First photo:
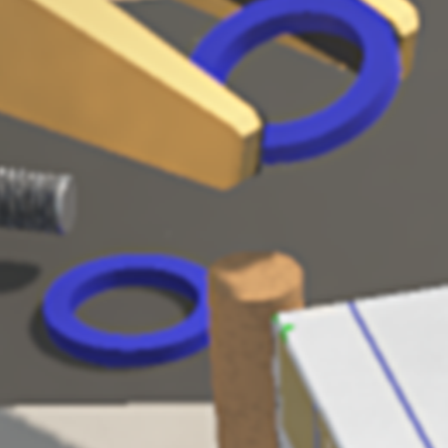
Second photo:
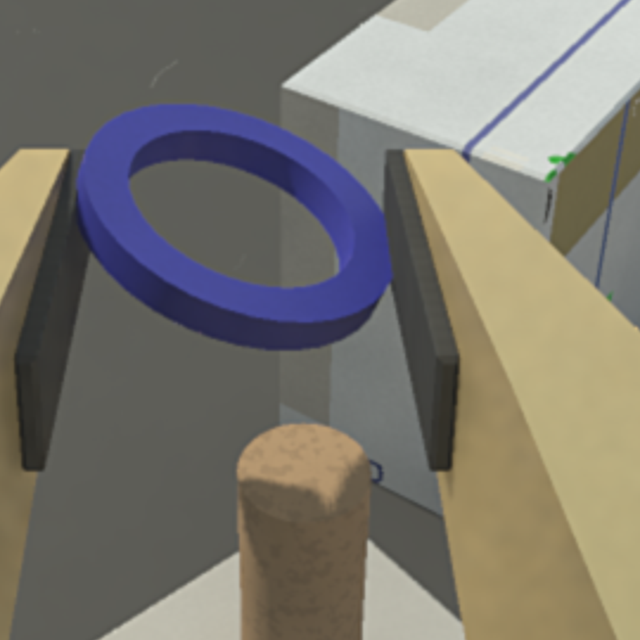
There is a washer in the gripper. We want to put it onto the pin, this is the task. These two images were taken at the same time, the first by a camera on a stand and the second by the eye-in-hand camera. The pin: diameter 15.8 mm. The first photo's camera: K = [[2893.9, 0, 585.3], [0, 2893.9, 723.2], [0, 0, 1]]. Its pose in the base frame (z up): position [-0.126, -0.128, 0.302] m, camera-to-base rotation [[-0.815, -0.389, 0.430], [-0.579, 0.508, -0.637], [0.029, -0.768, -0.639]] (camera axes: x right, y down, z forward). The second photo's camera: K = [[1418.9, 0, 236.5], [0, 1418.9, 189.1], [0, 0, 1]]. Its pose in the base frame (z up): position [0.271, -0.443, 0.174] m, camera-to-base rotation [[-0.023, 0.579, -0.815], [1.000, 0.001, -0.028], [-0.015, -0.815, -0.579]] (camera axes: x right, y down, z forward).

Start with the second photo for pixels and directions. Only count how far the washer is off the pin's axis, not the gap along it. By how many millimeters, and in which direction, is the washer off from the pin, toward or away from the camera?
3.6 mm away from the camera
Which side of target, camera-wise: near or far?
Far.
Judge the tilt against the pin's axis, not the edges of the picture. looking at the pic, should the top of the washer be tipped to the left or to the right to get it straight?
left
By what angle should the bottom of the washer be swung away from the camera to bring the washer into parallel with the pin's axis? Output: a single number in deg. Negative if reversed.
-1
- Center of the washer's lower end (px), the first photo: (295, 86)
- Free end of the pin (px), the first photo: (253, 275)
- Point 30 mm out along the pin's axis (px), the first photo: (245, 112)
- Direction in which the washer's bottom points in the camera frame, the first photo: [0.18, 0.55, 0.82]
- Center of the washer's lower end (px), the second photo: (229, 235)
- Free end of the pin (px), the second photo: (304, 471)
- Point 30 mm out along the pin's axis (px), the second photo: (308, 272)
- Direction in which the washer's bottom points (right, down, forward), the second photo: [-0.33, 0.76, 0.56]
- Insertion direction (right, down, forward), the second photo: [0.02, 0.82, 0.58]
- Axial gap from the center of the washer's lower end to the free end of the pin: 32.2 mm
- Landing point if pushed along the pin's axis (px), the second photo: (234, 449)
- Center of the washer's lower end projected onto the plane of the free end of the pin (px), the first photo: (302, 261)
